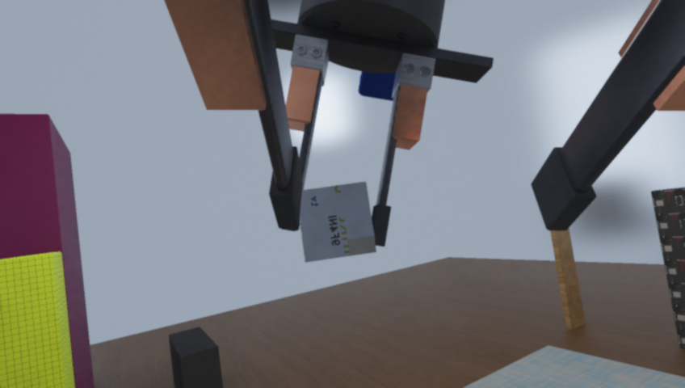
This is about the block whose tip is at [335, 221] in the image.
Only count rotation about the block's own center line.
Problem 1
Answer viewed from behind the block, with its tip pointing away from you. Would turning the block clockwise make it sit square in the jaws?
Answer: no

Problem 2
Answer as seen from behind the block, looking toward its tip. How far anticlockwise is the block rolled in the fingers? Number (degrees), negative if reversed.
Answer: -18
